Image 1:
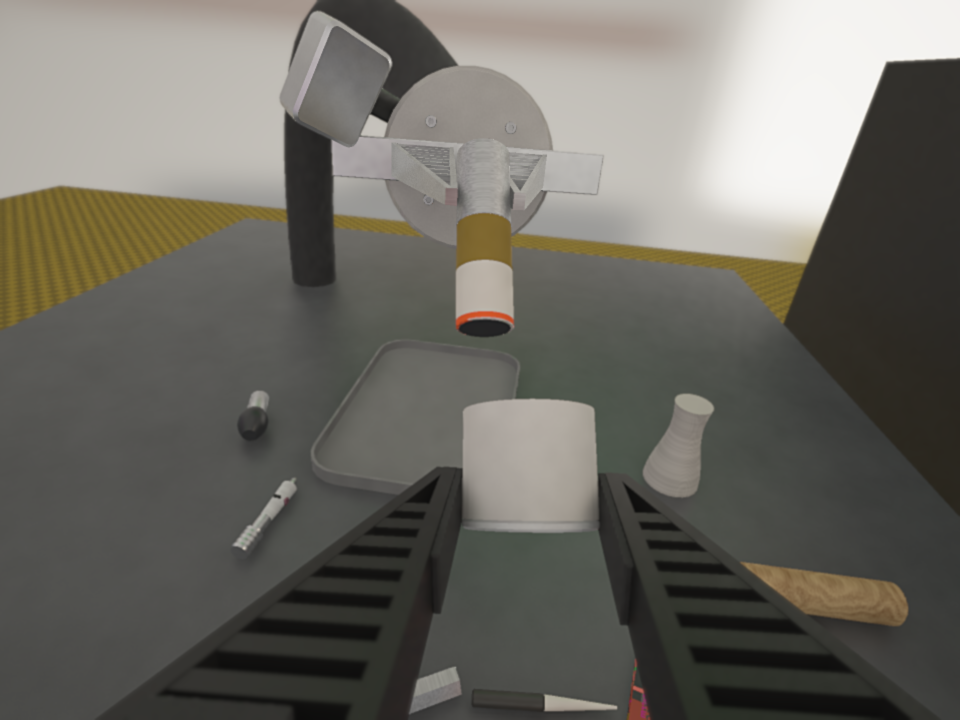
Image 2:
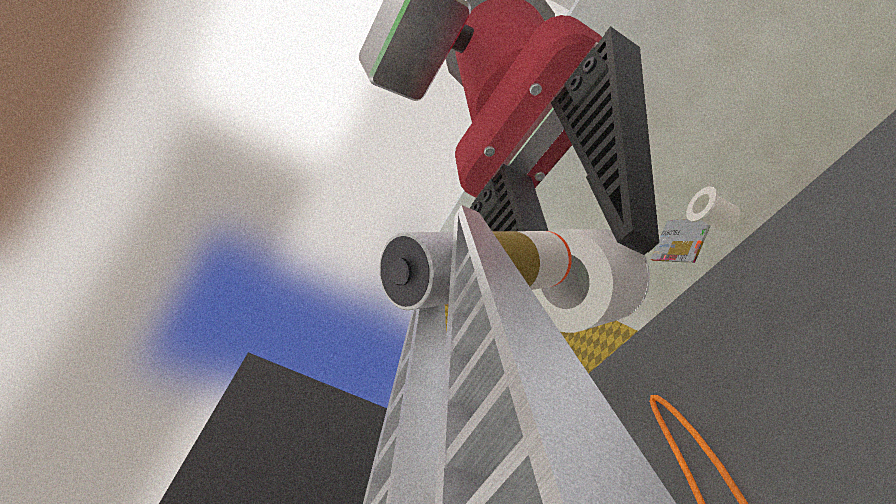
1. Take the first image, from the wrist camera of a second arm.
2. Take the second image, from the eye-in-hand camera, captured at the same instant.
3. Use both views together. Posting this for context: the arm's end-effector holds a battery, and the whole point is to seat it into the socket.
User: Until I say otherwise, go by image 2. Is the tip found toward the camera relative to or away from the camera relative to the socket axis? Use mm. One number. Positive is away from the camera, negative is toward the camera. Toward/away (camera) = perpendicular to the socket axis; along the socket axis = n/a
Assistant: -8.1
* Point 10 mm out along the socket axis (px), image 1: [527, 370]
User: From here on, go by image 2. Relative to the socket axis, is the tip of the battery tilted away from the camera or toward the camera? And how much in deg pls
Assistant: 1° away
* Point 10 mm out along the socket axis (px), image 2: [545, 283]
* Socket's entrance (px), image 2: [563, 281]
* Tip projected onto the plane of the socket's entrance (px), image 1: [484, 411]
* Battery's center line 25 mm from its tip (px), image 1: [483, 237]
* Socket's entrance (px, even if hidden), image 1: [528, 411]
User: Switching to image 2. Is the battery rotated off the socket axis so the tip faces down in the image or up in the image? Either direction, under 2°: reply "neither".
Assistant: neither
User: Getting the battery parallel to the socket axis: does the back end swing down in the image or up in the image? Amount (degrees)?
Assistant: 0°
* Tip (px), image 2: [547, 258]
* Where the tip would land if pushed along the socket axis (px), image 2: [585, 255]
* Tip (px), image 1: [484, 329]
